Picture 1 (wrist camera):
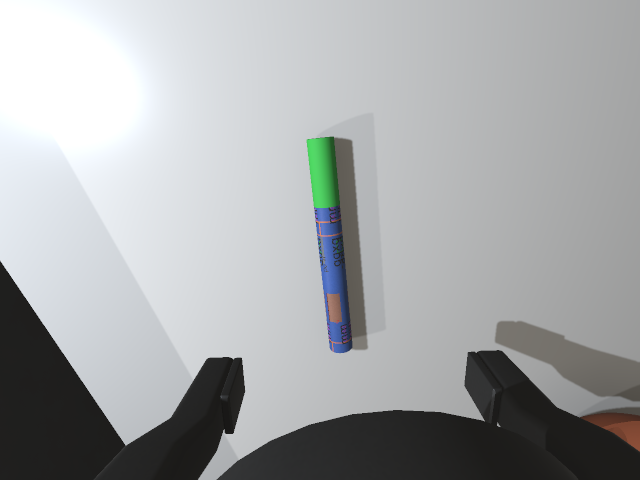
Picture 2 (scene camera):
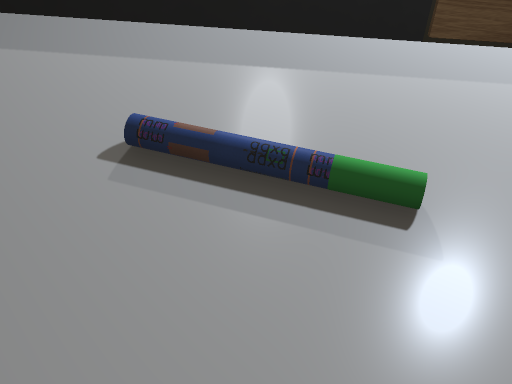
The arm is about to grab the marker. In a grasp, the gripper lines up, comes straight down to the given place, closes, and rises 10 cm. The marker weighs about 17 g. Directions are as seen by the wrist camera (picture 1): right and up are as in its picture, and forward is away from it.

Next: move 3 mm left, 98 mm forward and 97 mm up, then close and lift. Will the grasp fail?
No
